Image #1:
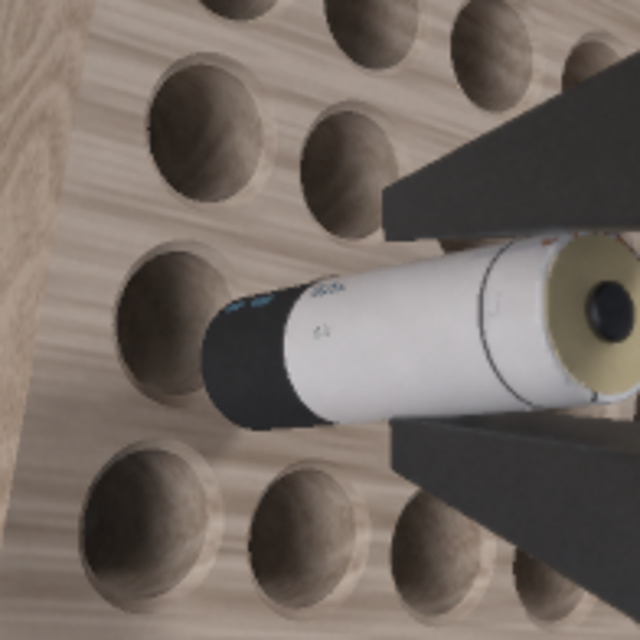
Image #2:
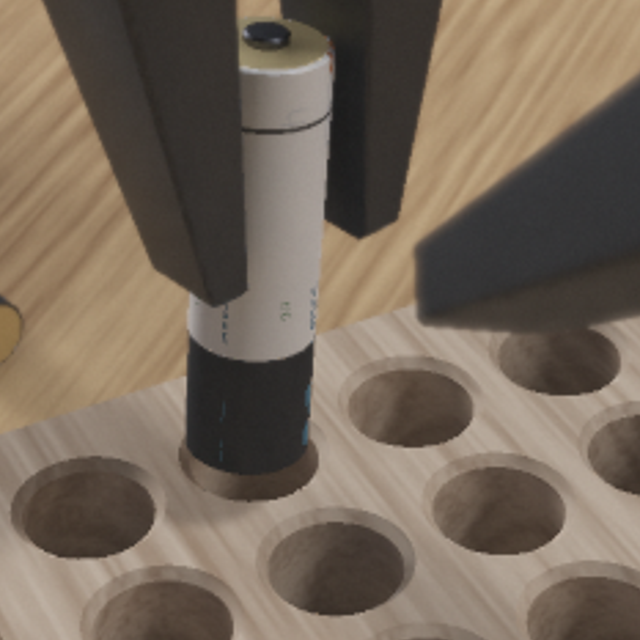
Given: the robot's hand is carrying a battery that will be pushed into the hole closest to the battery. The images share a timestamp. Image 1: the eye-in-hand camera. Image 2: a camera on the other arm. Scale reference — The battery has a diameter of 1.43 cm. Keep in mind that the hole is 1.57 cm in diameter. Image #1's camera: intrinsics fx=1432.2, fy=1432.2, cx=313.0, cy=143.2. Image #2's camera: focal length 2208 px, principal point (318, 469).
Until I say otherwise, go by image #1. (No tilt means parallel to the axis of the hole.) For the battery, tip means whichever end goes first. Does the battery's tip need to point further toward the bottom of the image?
No

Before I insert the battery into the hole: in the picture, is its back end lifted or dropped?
Lifted

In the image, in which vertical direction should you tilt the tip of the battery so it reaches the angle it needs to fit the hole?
Up

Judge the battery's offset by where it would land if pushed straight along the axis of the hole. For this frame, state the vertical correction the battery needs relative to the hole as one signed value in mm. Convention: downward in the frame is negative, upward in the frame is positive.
+3.9 mm

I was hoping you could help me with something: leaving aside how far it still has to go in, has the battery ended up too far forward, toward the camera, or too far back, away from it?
back

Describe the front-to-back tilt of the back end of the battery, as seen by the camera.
Leaning toward the camera

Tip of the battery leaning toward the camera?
No
